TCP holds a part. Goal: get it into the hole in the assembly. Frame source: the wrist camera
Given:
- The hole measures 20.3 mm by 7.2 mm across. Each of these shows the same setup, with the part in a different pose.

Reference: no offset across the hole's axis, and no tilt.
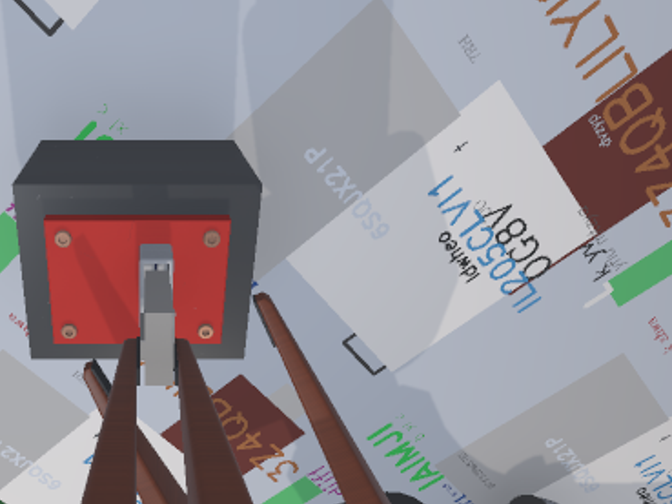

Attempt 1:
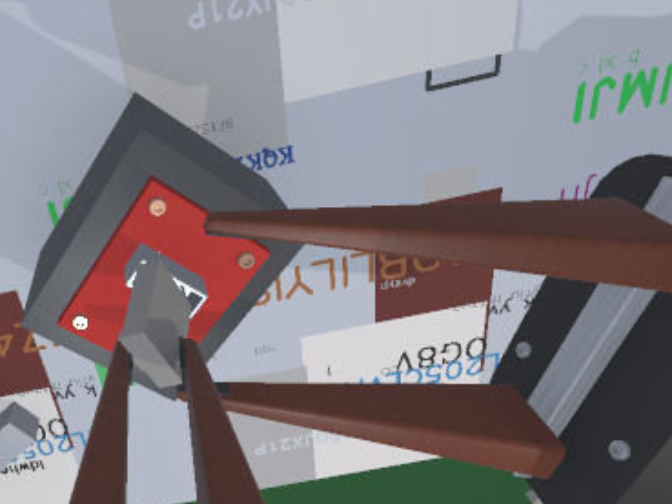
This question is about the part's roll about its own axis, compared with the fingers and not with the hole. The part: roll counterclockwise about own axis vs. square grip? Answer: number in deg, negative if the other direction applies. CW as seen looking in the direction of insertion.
29.5
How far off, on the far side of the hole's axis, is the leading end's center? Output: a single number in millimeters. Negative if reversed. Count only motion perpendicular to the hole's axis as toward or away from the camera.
-3.4
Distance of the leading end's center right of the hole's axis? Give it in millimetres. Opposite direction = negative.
-0.2
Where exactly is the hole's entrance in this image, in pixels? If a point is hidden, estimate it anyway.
[167, 291]
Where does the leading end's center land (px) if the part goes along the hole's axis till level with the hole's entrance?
[164, 280]

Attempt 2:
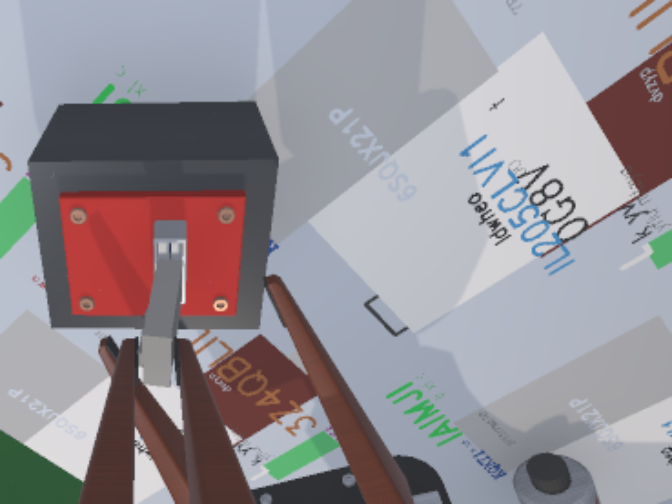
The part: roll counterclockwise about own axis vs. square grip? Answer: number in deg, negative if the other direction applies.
1.7
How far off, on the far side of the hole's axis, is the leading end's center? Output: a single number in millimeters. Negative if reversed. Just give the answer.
-3.3
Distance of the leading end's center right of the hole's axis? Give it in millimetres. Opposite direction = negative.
-0.1
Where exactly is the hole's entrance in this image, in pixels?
[170, 273]
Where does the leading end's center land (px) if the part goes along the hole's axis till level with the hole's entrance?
[169, 263]

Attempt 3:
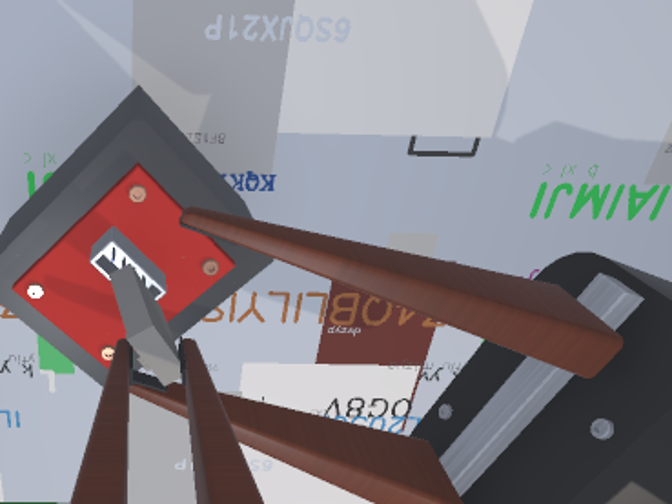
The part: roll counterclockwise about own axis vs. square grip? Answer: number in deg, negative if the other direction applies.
27.4
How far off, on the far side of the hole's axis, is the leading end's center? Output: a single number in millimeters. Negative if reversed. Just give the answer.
2.0
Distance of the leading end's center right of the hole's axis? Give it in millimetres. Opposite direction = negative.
2.1
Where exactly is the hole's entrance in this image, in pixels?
[128, 277]
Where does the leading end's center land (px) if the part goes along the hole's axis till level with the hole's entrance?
[135, 284]

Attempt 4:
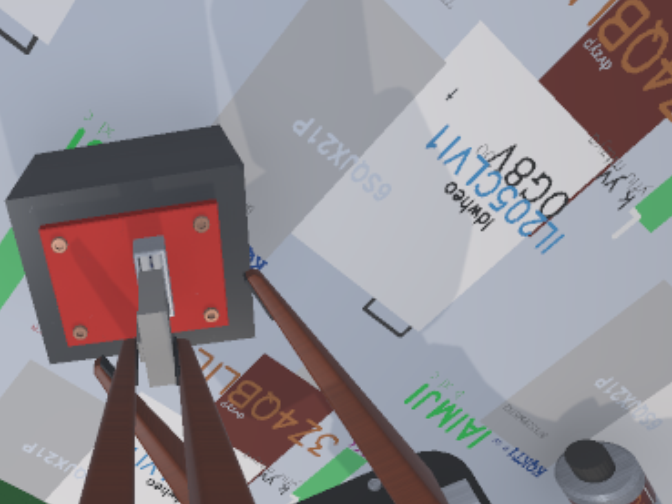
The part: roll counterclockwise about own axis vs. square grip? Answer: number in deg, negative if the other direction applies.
8.9
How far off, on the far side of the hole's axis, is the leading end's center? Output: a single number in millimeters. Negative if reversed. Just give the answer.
0.0
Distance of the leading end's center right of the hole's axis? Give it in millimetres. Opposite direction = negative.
0.0
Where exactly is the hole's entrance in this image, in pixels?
[154, 286]
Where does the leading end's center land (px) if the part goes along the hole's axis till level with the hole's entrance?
[154, 286]

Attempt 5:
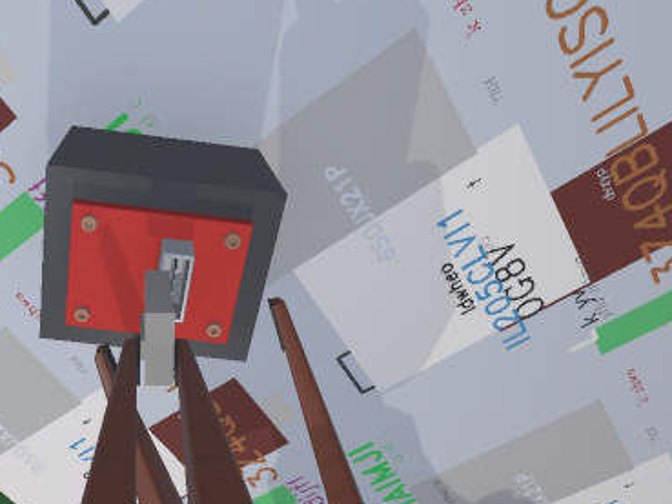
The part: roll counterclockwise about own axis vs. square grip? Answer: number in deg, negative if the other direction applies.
0.0
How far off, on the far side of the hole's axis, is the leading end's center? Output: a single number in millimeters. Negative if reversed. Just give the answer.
-0.8
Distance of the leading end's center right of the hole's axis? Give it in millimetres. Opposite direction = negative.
-5.0
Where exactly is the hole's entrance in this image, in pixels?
[173, 289]
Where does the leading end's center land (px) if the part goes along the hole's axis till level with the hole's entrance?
[156, 287]

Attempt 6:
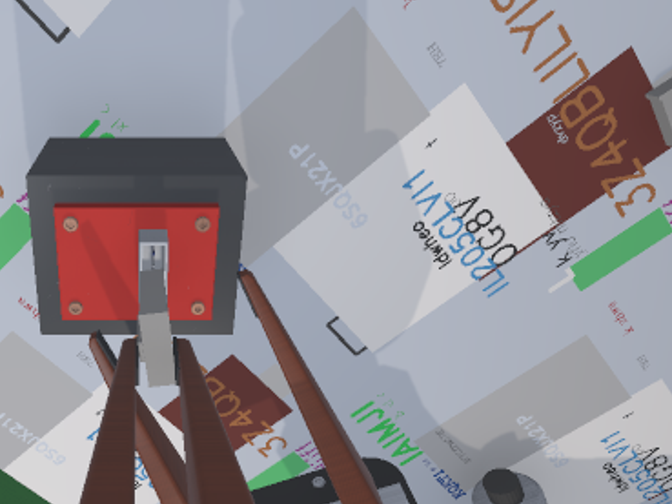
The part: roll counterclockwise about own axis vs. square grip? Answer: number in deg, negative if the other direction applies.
7.2
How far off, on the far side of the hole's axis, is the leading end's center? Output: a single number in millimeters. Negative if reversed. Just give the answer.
-3.9
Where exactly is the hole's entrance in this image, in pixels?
[153, 274]
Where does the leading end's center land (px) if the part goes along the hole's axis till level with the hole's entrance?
[153, 263]

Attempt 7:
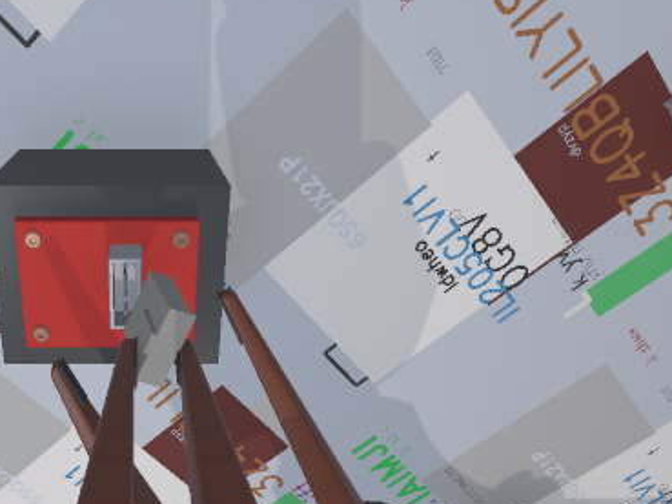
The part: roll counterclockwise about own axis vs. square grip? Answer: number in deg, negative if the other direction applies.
-23.2
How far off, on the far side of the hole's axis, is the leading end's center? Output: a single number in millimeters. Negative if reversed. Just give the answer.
0.9
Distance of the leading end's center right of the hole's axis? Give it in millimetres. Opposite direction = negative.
6.3
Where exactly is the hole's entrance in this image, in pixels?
[125, 295]
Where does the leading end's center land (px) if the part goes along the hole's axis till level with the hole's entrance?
[146, 298]
